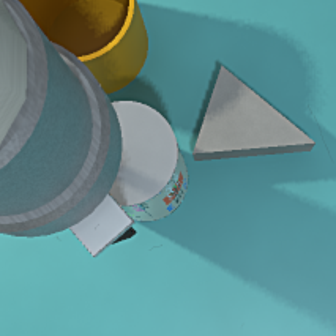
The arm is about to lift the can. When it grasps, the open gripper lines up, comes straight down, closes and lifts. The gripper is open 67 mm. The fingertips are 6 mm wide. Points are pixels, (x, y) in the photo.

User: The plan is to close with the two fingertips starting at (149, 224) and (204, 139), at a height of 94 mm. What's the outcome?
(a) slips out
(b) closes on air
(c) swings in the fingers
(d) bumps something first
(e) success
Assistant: a
